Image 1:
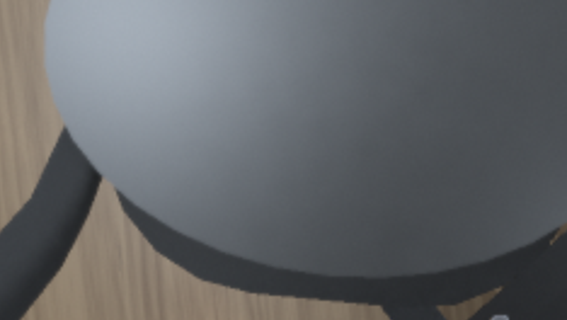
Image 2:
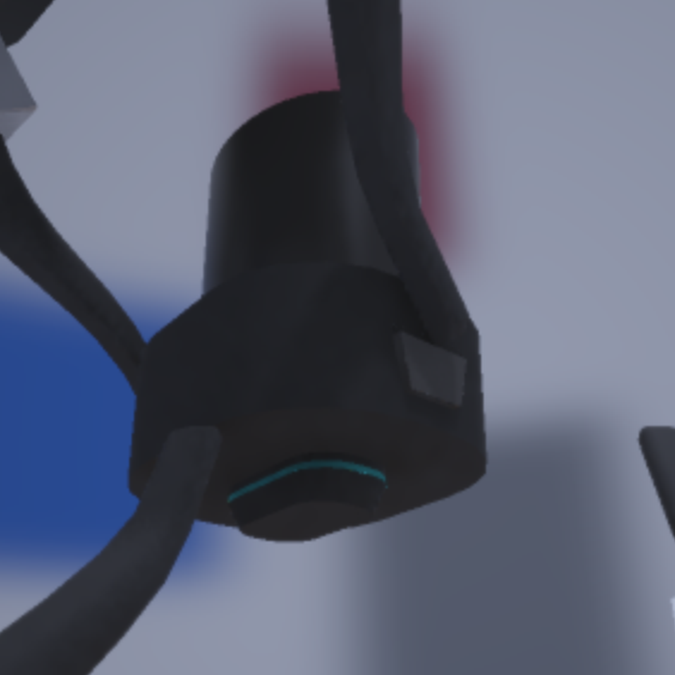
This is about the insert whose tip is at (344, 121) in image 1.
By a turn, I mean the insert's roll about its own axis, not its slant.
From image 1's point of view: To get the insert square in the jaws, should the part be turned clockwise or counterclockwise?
counterclockwise

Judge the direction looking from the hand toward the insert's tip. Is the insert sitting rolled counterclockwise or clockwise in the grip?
clockwise

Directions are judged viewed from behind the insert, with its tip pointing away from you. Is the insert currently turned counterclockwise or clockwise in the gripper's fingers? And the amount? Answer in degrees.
clockwise, 5°
